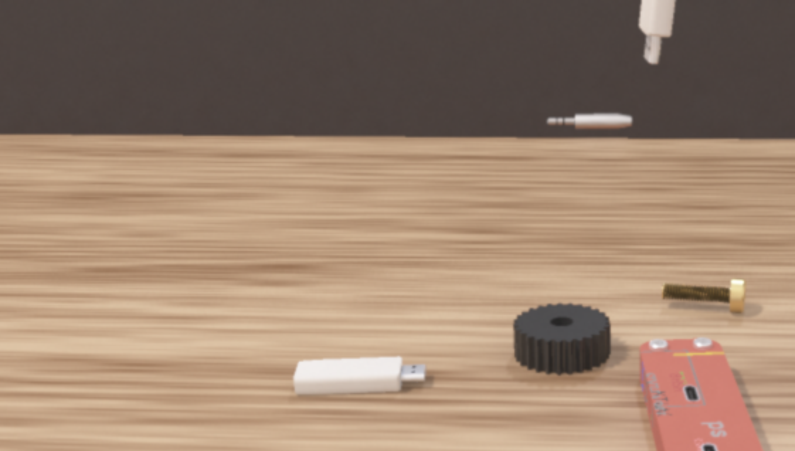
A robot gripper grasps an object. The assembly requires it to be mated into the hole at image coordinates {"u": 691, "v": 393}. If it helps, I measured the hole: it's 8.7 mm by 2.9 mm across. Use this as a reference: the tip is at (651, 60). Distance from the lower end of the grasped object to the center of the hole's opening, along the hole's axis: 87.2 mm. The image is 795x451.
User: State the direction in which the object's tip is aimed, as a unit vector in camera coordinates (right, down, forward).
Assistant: [-0.10, 0.91, 0.40]

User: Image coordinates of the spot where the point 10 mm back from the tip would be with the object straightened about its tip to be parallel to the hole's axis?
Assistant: (651, 19)

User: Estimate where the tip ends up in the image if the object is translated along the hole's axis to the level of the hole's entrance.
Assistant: (647, 377)

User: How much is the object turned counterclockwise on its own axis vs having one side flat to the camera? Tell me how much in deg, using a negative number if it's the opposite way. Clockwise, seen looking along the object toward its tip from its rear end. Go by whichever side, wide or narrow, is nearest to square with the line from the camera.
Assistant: 11

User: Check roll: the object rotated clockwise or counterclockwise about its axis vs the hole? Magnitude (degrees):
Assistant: Counterclockwise, 3 degrees

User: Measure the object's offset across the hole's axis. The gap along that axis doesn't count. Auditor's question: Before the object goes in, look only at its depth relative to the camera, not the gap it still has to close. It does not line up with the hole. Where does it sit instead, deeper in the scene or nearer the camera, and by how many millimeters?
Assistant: Deeper in the scene, 9 mm

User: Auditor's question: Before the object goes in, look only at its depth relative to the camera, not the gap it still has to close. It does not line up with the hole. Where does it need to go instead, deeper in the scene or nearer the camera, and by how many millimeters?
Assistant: Nearer the camera, 9 mm

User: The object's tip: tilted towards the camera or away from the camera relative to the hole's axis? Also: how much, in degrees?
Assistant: Towards, 1 degree

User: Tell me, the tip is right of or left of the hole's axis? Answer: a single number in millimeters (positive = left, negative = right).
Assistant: 12

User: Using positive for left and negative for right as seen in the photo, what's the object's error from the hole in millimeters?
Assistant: +12 mm

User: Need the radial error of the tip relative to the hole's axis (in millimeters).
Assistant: 15 mm
